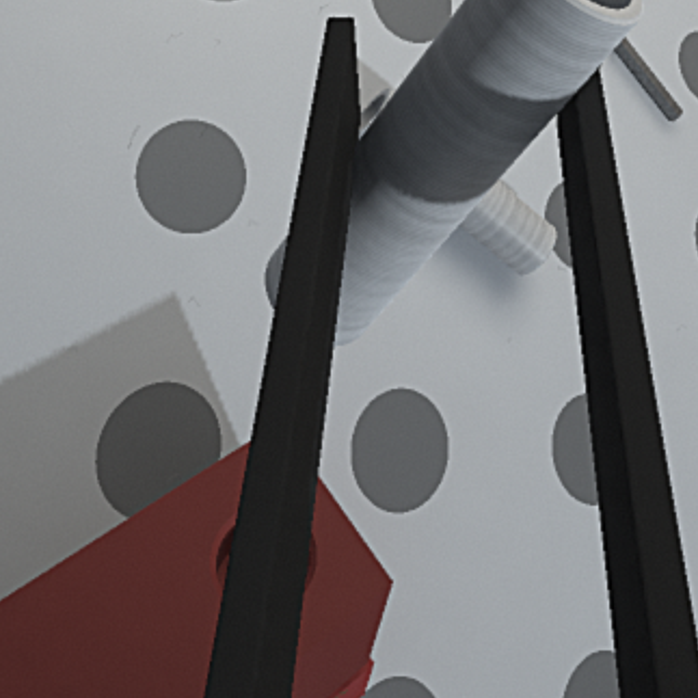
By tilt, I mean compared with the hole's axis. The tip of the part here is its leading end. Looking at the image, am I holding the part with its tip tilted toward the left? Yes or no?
Yes
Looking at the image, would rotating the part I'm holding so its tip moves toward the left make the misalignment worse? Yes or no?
Yes
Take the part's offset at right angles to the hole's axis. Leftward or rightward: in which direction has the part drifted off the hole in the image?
Rightward
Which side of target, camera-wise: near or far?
Near.
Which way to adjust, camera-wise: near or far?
Far.
